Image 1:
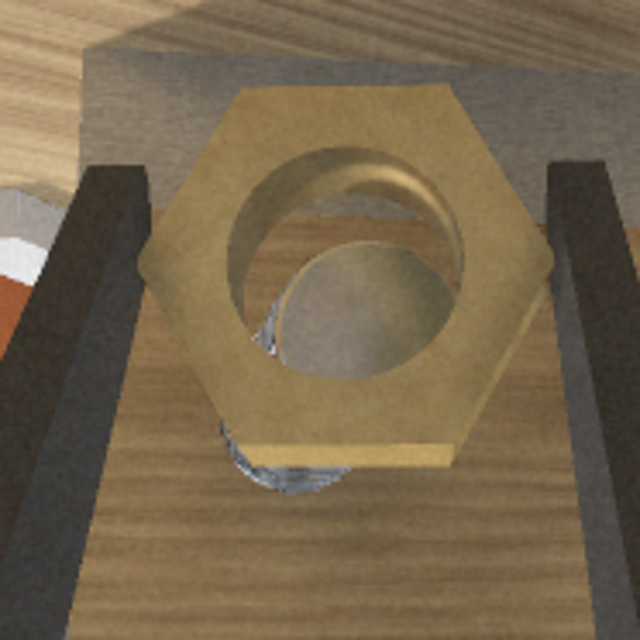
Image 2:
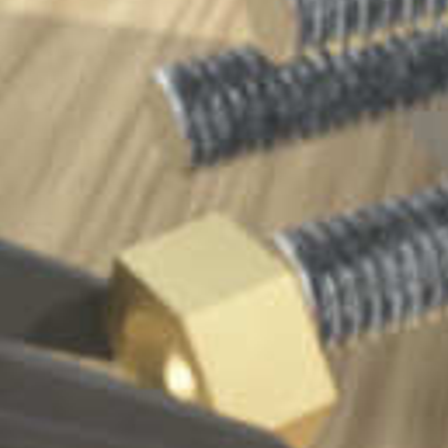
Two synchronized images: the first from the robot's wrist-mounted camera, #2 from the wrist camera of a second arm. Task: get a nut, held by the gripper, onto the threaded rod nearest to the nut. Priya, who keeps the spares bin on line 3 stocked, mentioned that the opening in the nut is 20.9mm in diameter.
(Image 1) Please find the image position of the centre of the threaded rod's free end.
(372, 335)

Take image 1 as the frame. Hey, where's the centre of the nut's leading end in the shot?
(351, 298)

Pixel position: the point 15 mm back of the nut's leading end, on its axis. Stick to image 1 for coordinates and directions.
(345, 265)

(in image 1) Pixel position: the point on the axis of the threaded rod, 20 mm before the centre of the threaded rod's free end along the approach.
(409, 297)

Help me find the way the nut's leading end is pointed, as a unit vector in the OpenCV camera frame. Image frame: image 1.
[0.03, 0.27, 0.96]

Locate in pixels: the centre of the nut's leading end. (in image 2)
(266, 331)

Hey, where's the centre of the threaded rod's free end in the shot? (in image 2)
(285, 297)

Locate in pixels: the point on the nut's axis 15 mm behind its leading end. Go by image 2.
(175, 372)

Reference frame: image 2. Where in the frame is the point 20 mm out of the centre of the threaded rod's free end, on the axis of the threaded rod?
(153, 336)

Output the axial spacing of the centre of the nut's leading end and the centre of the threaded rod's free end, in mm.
4.2 mm

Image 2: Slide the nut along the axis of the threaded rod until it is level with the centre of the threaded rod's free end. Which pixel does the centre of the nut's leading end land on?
(293, 323)

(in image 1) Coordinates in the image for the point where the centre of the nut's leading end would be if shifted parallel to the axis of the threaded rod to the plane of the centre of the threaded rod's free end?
(345, 306)

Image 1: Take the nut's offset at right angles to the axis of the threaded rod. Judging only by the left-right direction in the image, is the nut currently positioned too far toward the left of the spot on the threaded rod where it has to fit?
Yes

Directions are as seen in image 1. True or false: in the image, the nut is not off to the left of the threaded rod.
False

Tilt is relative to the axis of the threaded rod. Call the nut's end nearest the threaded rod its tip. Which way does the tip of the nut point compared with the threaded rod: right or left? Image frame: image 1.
Right

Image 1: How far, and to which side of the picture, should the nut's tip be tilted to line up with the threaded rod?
11° to the left

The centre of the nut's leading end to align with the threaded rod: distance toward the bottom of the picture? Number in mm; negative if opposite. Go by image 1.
2.8

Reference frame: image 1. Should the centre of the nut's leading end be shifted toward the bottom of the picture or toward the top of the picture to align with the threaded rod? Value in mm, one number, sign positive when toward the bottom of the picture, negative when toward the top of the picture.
2.8
